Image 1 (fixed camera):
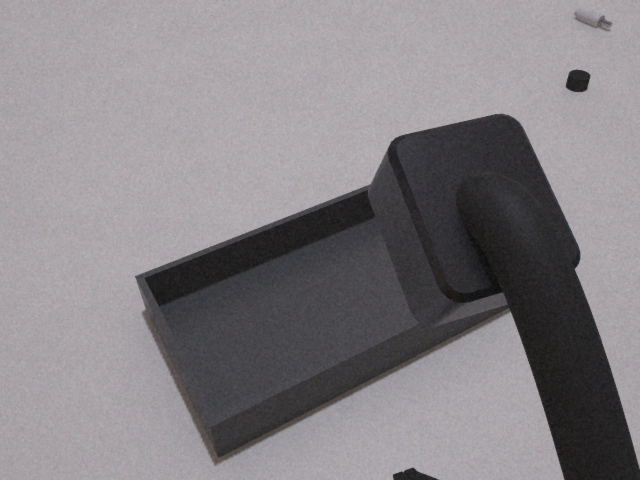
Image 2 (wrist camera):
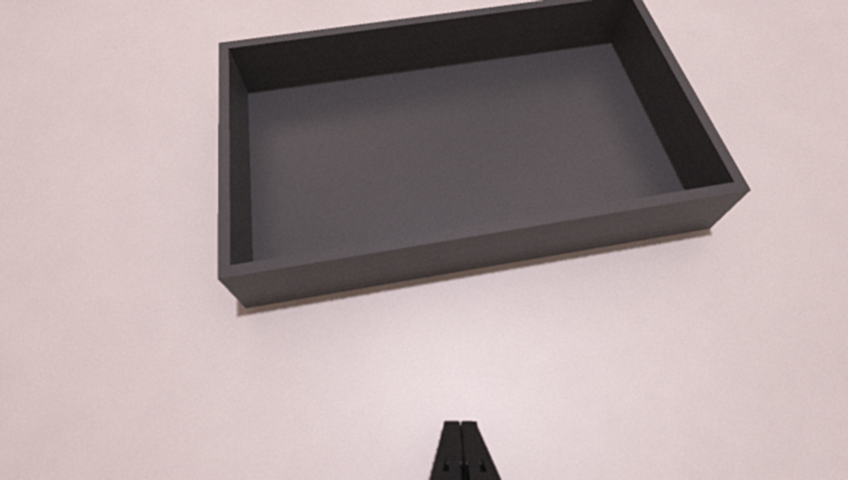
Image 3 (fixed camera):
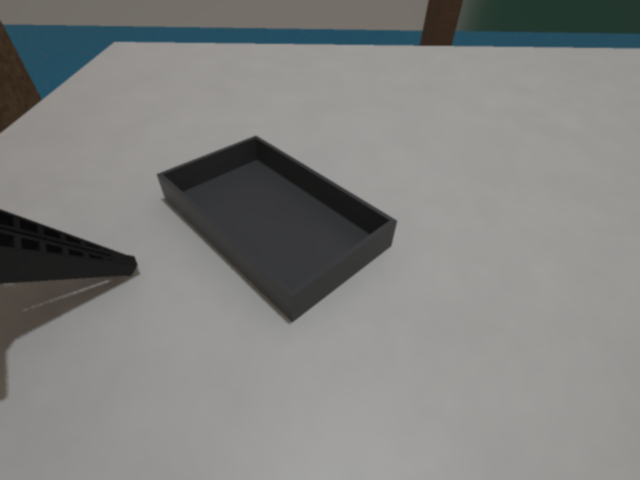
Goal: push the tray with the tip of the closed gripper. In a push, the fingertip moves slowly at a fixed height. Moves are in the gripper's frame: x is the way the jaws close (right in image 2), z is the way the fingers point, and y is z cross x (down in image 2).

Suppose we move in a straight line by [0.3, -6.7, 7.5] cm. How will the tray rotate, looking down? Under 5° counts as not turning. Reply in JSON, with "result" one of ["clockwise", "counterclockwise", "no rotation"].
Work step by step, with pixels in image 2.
The push goes from [459, 434] to [461, 168].
In image 2, it goes mostly up.
The center of mass is at [458, 142].
The push's line passes through the center of mass.
Pushing up, through the center of mass, slides it with almost no turn.
Answer: {"result": "no rotation"}
